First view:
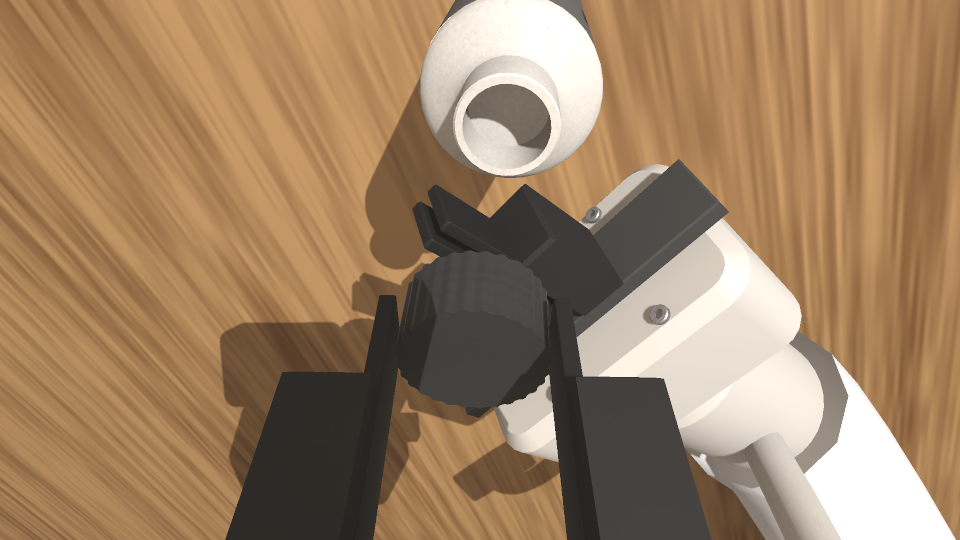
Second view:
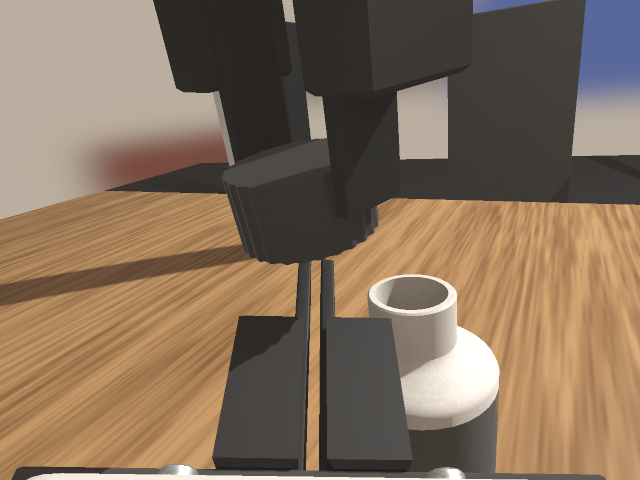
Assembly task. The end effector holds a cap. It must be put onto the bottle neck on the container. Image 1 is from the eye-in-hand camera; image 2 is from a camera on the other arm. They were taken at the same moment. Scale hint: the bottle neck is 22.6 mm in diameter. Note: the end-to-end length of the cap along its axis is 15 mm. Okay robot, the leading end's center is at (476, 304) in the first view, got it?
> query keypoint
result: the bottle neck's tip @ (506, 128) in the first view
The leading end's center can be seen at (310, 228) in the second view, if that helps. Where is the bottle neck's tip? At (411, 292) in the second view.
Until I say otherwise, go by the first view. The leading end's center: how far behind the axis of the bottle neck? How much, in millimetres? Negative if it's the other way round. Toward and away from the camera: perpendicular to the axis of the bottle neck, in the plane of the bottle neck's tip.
+27.6
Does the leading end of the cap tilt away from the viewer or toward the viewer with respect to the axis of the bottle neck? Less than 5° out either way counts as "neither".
Toward
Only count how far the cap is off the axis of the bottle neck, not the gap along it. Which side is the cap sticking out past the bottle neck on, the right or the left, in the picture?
left
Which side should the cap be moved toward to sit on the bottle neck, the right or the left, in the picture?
right
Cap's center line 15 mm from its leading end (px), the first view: (472, 363)
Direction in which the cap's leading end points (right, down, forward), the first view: [0.05, -0.68, 0.73]
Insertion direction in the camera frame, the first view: [0.08, -0.57, 0.82]
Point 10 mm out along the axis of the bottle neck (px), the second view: (409, 256)
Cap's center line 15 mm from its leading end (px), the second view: (294, 159)
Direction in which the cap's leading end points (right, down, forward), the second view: [0.19, 0.88, 0.44]
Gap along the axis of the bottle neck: 24.8 mm
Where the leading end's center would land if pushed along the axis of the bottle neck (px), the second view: (322, 332)
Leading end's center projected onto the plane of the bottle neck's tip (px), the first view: (485, 238)
